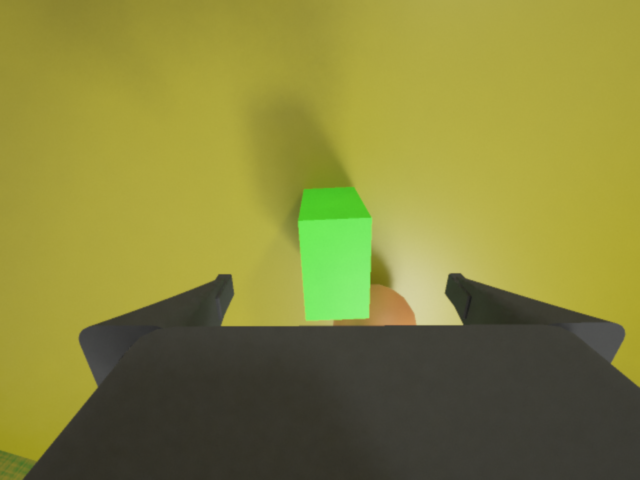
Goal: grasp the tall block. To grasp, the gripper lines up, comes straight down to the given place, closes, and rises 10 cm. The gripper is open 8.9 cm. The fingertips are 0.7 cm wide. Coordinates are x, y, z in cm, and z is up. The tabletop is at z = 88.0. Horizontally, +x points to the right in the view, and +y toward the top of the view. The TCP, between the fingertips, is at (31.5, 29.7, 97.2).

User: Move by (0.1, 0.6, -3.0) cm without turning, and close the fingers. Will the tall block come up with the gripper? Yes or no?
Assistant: Yes

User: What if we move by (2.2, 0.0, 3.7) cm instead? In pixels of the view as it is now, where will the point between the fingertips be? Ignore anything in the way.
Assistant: (423, 348)

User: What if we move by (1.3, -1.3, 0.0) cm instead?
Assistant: (368, 308)
